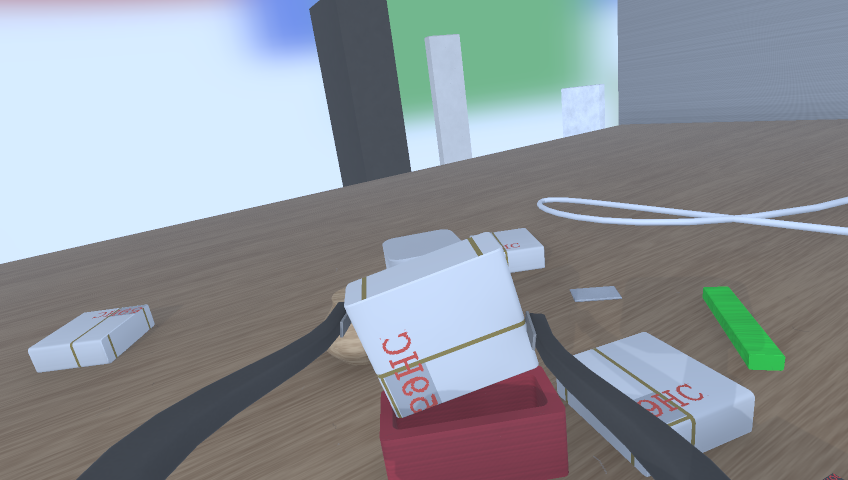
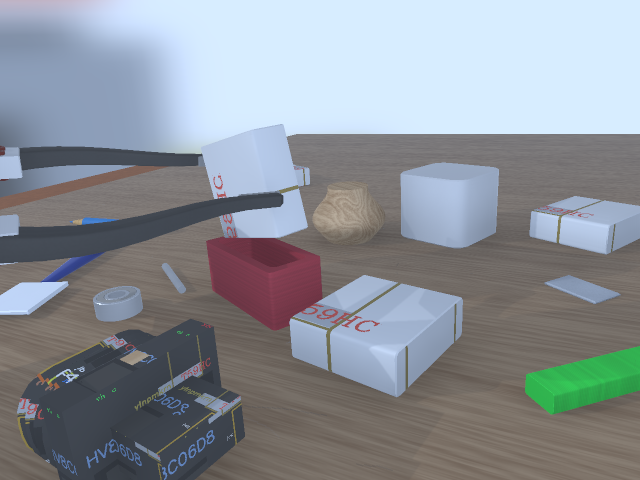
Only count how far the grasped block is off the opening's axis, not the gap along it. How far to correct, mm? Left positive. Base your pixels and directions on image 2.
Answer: 3 mm
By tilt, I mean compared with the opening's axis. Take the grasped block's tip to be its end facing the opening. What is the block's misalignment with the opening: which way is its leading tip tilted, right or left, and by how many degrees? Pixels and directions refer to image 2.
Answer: Right, 8.8 degrees
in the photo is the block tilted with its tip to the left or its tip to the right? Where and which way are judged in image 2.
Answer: right
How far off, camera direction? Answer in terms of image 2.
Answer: 2 mm too far from the camera.
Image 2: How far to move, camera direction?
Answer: 2 mm toward the camera.
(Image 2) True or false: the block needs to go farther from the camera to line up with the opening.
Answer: False
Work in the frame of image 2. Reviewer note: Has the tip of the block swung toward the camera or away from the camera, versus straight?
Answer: The tip has swung 8.9° toward the camera.
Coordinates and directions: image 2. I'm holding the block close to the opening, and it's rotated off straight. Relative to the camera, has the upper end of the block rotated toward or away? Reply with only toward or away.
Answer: away
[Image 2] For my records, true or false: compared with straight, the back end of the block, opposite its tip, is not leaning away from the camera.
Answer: False
